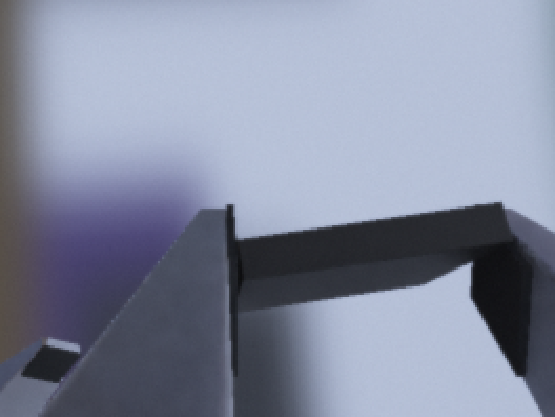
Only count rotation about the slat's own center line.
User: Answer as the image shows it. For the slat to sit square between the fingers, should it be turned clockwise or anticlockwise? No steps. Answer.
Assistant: Clockwise
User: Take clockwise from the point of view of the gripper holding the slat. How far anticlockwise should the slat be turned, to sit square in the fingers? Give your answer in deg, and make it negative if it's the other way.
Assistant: -8
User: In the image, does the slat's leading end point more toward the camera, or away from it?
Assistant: Away
